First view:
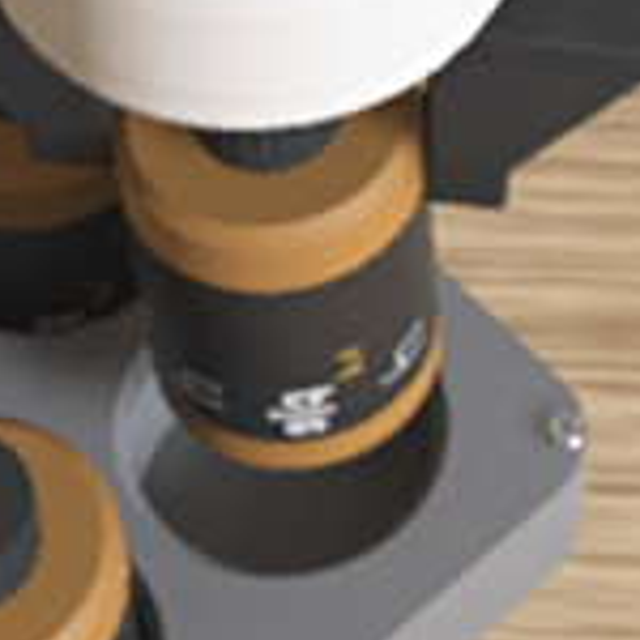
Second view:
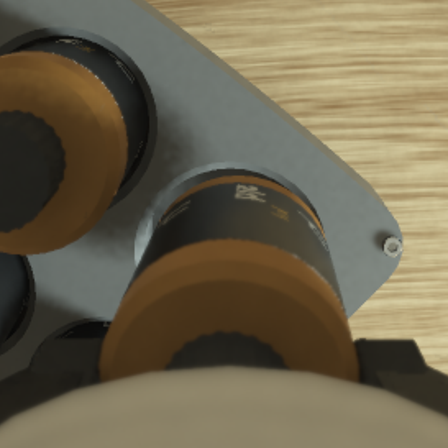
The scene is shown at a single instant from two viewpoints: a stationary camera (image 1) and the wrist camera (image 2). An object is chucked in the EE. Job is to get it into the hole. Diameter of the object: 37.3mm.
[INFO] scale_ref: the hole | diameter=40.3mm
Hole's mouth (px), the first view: (282, 425)
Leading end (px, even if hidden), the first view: (297, 349)
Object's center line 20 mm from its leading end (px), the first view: (286, 265)
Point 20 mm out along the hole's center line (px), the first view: (276, 349)
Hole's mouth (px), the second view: (230, 255)
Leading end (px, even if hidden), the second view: (239, 260)
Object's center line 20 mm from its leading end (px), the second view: (235, 296)
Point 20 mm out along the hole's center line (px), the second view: (230, 290)
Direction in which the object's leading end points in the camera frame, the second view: [0.04, -0.48, 0.88]
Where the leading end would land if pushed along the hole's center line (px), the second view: (238, 238)
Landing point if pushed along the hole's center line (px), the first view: (300, 399)
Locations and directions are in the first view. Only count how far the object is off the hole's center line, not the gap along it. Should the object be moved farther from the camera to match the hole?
No
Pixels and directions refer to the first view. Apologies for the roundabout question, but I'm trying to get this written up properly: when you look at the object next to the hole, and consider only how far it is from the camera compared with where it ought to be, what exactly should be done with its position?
Move it closer to the camera
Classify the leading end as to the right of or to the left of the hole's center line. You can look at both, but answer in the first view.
Right
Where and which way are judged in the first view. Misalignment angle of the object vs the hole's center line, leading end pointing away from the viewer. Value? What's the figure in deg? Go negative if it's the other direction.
-2.3
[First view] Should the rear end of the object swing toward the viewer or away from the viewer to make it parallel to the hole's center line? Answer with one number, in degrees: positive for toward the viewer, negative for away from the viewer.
2.3
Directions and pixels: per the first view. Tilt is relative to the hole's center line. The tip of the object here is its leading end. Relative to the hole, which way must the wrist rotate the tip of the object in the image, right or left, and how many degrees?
Left, 2.0 degrees
